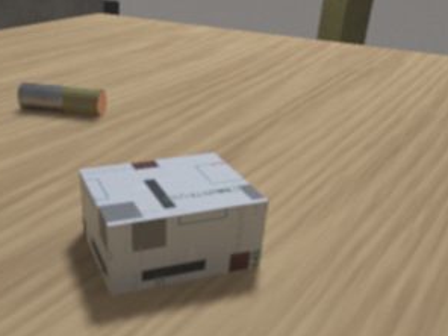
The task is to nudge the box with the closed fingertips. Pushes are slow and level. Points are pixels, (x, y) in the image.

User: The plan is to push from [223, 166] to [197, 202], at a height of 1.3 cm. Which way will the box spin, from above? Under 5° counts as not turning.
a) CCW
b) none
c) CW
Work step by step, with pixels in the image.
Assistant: In the image, it goes mostly down.
The center of mass is at [167, 217]. Projected to the push's height, it's at [167, 223].
The push's line passes right of the center of mass.
Pushing down, right of the center of mass, turns it clockwise.
Answer: c
